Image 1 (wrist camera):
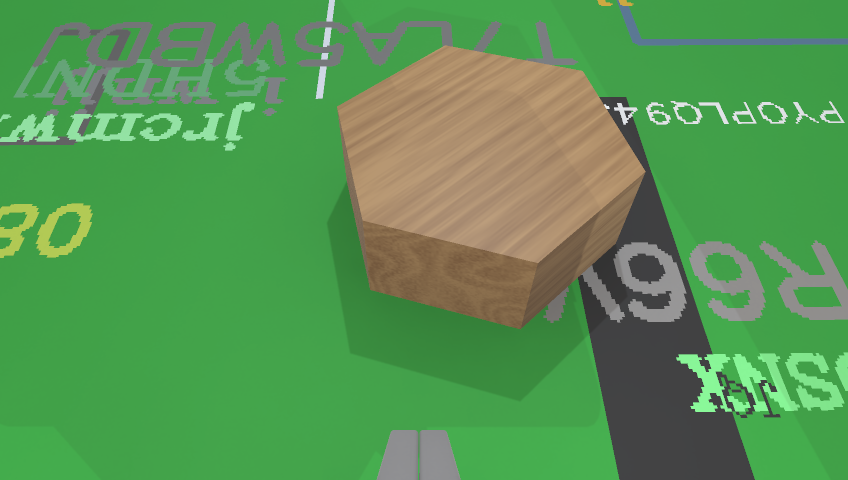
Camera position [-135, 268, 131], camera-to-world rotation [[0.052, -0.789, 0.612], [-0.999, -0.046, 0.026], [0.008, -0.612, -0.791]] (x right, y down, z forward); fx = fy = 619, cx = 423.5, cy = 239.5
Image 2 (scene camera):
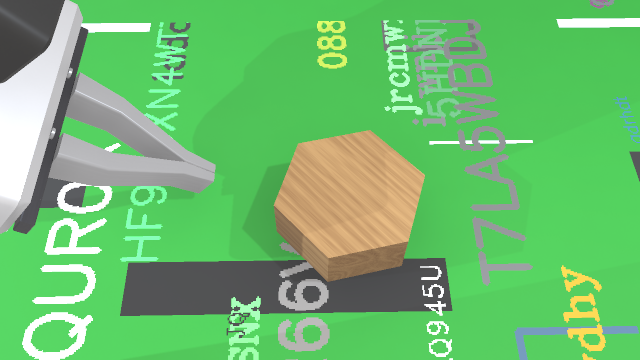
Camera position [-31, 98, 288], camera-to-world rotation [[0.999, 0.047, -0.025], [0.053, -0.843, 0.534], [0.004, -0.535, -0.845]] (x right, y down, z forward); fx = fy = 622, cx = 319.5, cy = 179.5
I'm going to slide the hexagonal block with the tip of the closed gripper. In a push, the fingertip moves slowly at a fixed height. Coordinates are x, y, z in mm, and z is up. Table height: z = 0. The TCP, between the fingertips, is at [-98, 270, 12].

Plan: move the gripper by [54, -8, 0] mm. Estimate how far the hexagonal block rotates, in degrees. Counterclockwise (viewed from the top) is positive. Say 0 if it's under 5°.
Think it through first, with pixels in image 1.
The push goes from [418, 467] to [465, 243].
In image 1, it goes mostly up.
The center of mass is at [480, 176]. Projected to the push's height, it's at [479, 180].
The push's line passes through the center of mass.
Pushing up, through the center of mass, slides it with almost no turn.
Answer: 0

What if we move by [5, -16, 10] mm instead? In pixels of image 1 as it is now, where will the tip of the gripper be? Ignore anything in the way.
[509, 430]
